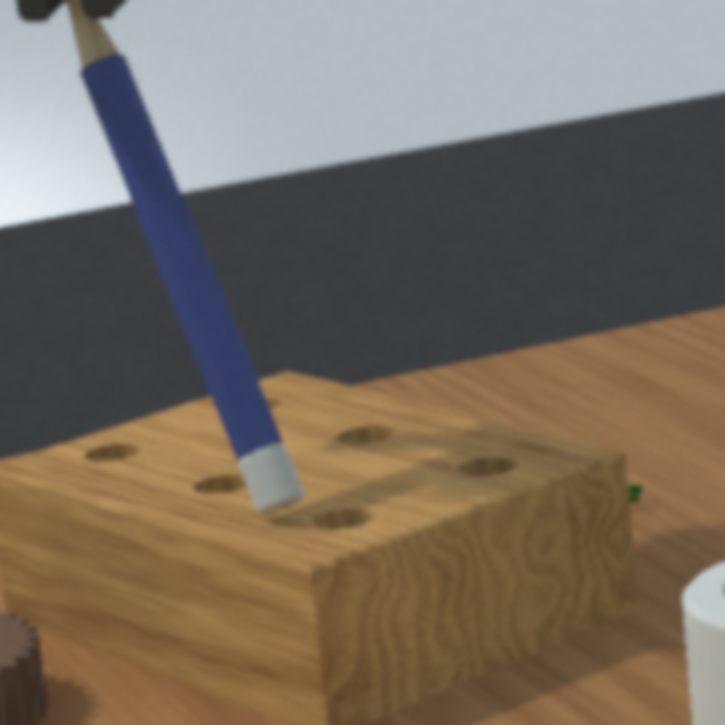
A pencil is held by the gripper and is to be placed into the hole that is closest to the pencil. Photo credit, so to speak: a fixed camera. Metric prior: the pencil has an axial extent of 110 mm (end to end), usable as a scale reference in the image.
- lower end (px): (283, 507)
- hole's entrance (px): (342, 519)
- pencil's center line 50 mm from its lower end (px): (179, 254)
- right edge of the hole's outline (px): (374, 515)
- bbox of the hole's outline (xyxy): [311, 508, 374, 529]
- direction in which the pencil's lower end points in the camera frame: [0.38, 0.91, -0.16]
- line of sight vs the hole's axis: 71.5 degrees
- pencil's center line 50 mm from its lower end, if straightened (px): (254, 239)
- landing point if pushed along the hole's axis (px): (284, 521)
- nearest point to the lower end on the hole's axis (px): (341, 505)
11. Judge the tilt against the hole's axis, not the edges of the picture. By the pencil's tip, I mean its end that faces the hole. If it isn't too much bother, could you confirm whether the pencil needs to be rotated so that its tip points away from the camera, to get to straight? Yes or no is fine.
Yes
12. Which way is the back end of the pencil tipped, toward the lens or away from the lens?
Away from the lens
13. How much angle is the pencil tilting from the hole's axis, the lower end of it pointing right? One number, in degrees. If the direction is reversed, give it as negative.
16.2
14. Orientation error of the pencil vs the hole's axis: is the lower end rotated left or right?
right
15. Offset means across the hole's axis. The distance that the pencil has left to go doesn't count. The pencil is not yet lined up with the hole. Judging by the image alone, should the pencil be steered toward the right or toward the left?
Toward the right
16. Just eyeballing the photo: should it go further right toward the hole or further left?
It should go further right.
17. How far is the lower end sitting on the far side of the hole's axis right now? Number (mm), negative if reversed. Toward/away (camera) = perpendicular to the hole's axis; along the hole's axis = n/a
2
